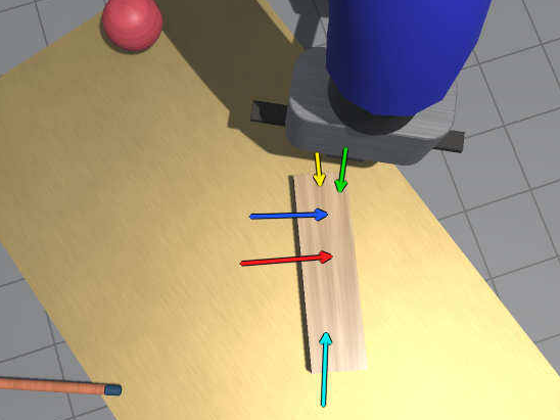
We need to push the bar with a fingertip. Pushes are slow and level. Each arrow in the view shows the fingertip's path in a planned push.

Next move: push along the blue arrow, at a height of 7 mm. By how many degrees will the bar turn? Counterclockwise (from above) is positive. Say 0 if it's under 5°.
-24
